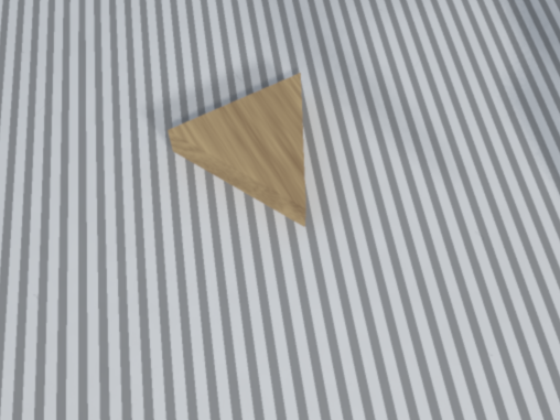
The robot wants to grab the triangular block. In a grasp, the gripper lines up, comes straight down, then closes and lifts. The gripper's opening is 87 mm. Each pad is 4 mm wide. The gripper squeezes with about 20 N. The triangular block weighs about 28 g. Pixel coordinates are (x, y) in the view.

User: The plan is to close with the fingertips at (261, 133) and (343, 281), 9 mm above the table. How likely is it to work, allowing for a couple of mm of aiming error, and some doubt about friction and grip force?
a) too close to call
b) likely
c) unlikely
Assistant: c
